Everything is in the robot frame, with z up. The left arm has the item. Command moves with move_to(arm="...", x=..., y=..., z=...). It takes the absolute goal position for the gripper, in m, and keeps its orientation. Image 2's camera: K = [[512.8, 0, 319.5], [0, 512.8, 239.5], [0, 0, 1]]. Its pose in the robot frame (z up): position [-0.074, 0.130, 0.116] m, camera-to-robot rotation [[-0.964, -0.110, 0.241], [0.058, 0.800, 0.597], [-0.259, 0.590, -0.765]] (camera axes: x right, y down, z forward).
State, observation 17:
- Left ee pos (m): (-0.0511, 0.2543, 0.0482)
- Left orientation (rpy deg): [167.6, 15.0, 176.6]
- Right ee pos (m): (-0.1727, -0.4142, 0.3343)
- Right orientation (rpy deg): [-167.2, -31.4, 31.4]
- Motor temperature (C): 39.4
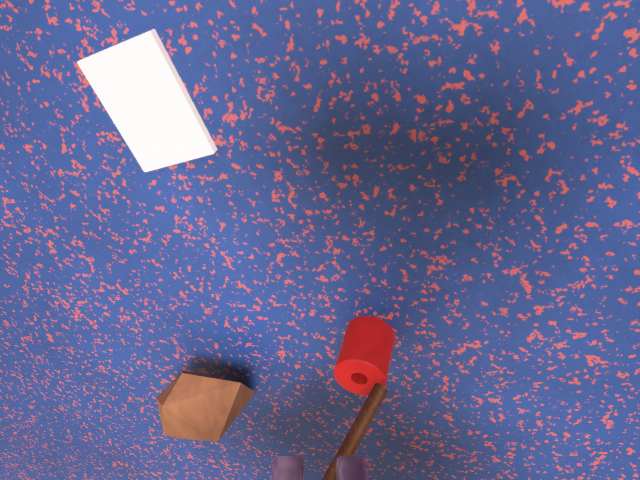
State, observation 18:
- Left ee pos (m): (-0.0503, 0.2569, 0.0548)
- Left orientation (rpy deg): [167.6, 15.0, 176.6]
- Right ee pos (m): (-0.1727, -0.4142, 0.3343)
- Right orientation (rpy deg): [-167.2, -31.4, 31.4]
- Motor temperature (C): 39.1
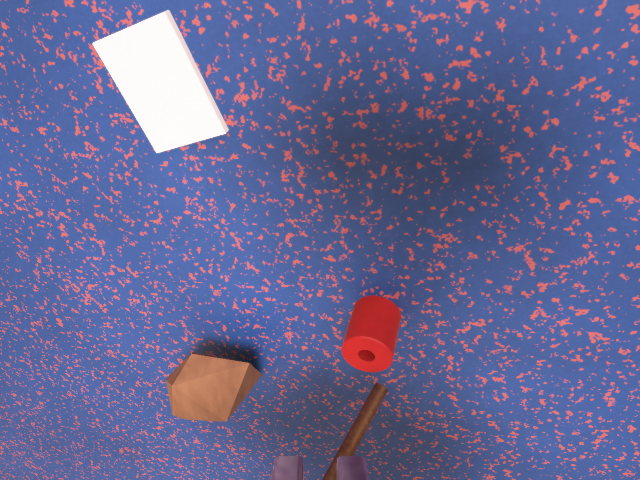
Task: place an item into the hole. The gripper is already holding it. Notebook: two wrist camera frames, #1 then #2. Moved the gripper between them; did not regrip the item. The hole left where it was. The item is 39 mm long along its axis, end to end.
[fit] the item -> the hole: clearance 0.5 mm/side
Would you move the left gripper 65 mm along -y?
move_to(arm="left", x=-0.0503, y=0.1919, z=0.0548)
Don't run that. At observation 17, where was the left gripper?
(-0.0511, 0.2543, 0.0482)
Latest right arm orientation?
[-167.2, -31.4, 31.4]
